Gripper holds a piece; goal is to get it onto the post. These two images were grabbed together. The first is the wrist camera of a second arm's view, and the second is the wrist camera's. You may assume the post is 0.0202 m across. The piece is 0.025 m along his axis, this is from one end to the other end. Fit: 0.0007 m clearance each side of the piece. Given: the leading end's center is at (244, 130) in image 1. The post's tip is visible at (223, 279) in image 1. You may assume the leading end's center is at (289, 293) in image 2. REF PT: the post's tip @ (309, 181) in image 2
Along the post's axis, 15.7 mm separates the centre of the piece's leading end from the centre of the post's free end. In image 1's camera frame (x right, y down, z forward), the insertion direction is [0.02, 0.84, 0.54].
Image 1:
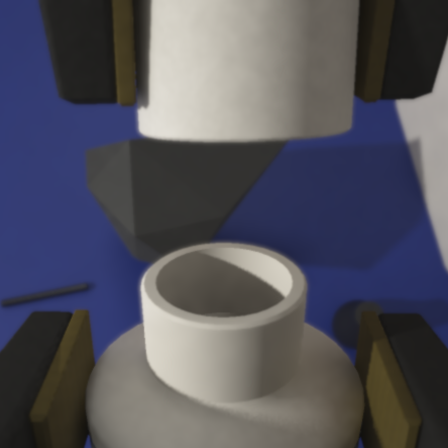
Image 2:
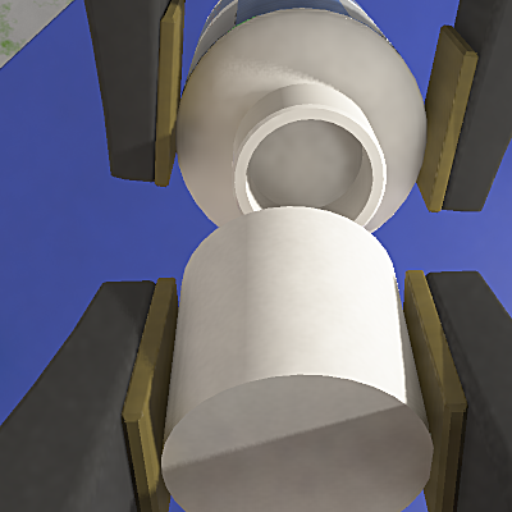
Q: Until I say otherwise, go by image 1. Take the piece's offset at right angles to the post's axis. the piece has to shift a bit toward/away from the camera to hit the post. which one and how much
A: toward, 8.2 mm
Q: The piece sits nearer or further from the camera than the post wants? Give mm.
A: Further, 8.2 mm.
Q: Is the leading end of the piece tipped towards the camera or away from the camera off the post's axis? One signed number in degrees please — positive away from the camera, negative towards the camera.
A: -12
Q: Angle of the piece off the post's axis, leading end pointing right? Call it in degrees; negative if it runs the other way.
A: 1
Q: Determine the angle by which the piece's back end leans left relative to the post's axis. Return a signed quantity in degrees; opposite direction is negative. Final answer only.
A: 1
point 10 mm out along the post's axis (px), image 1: (223, 202)
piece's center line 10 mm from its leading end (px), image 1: (244, 38)
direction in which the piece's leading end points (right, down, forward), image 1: [0.02, 0.93, 0.36]
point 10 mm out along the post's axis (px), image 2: (315, 211)
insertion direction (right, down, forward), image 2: [-0.04, -0.46, 0.89]
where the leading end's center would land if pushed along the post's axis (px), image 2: (283, 236)
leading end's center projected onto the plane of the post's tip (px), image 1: (242, 247)
